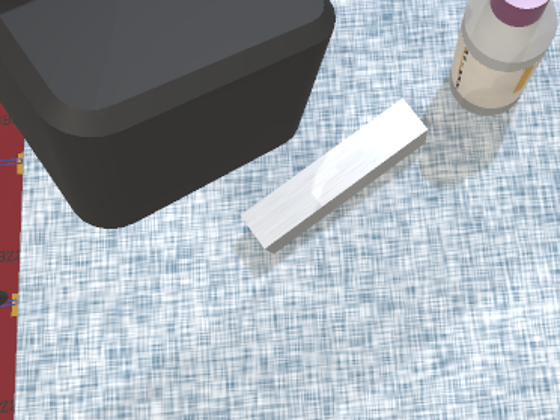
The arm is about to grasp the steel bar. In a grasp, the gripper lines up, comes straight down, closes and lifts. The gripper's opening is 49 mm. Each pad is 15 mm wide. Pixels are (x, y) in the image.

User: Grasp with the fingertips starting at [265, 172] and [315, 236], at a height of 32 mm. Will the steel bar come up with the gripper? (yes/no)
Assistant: no
